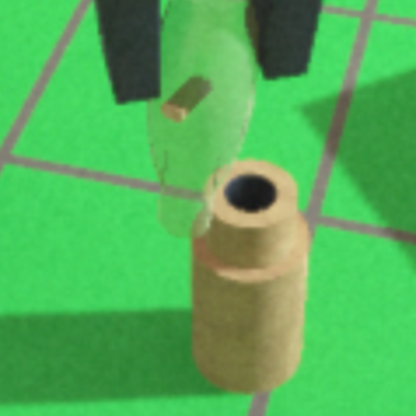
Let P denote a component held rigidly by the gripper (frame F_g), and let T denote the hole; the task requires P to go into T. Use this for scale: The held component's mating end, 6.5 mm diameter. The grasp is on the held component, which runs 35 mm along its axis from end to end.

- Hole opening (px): (250, 192)
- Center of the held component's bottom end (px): (184, 220)
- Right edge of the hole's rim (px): (276, 193)
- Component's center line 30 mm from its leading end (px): (209, 24)
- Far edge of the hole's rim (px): (250, 174)
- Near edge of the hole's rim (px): (251, 211)
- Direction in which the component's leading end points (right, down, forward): [-0.08, 0.79, 0.61]
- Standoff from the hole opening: 8.6 mm
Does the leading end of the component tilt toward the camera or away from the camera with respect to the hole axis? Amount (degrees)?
Toward, 4°
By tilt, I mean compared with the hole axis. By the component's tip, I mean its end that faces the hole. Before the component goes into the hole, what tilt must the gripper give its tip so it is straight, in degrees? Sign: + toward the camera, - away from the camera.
-4°
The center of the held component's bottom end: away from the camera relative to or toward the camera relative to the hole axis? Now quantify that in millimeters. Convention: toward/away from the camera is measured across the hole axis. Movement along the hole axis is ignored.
Toward, 12.8 mm
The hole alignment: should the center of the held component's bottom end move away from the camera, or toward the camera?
Away
